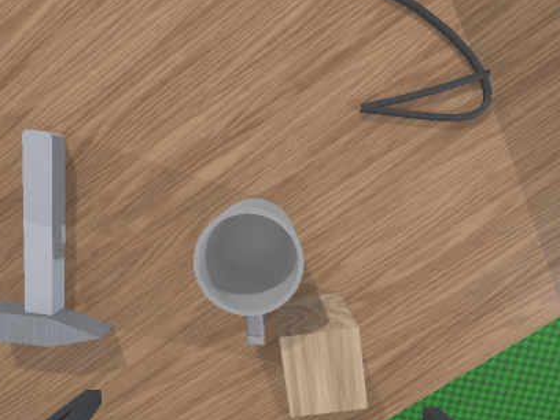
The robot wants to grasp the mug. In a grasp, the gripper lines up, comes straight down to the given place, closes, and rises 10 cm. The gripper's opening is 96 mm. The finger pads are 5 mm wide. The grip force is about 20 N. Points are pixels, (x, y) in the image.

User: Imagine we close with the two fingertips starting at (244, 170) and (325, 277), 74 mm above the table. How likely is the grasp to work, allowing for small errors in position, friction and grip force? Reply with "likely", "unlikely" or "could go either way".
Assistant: unlikely
